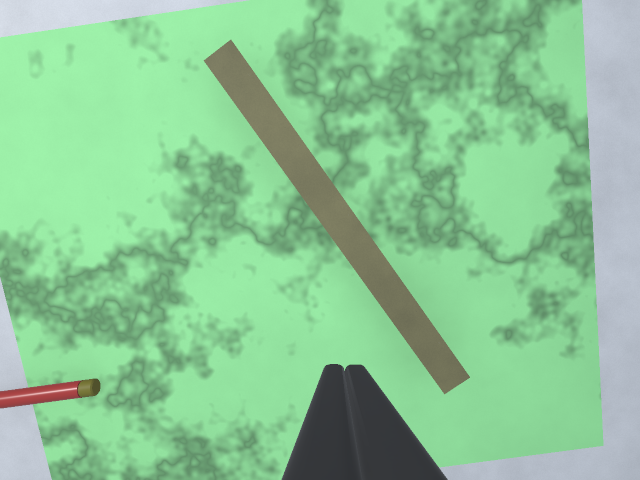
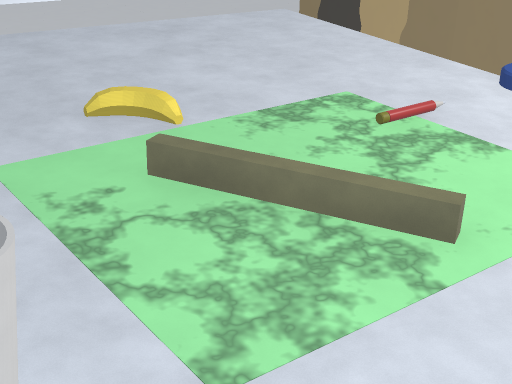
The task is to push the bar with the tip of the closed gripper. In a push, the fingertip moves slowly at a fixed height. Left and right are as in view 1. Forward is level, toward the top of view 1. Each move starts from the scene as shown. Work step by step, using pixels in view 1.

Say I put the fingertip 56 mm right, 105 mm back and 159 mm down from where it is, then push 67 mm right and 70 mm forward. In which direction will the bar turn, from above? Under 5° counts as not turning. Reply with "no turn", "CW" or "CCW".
Center of mass: (342, 225)
Path: (402, 410) to (496, 321)
Looking along the push, its line passes 133 mm right of the center of mass.
Pushing on the right turns it counterclockwise.
Answer: CCW

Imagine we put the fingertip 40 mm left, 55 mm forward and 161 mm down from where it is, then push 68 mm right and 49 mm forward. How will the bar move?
Center of mass: (342, 225)
Path: (272, 198) to (369, 128)
Looking along the push, its line passes 43 mm left of the center of mass.
Pushing on the left turns it clockwise.
Answer: It slides, and turns clockwise by about 30° (seen from above).

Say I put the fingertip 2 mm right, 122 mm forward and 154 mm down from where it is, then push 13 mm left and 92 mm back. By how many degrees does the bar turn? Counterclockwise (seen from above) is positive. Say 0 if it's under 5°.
Center of mass: (342, 225)
Path: (332, 99) to (313, 234)
Looking along the push, its line passes 19 mm right of the center of mass.
Pushing on the right turns it counterclockwise.
Answer: 19

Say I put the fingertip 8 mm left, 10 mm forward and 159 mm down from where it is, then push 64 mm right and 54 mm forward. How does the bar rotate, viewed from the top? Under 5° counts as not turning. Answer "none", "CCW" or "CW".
Center of mass: (342, 225)
Path: (318, 261) to (409, 185)
Looking along the push, its line passes 10 mm right of the center of mass.
Pushing on the right turns it counterclockwise.
Answer: CCW
